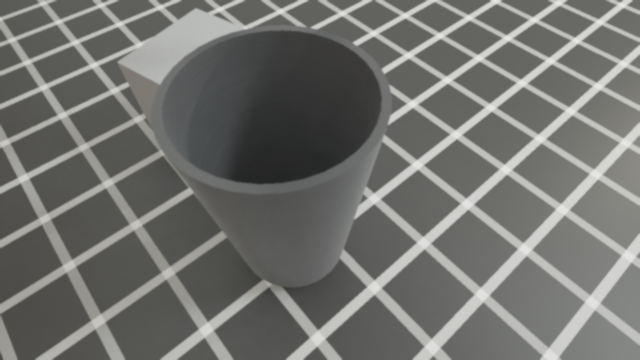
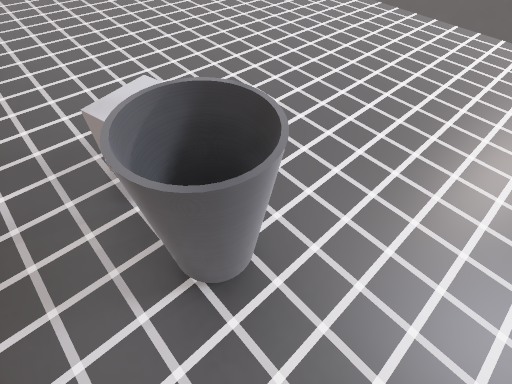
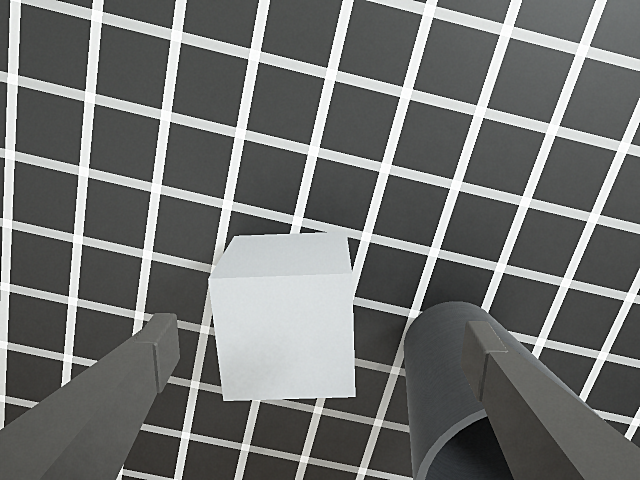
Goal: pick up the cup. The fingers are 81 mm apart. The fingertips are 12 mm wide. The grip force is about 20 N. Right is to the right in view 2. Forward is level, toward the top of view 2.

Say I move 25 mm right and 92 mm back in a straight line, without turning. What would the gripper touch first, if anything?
Nothing
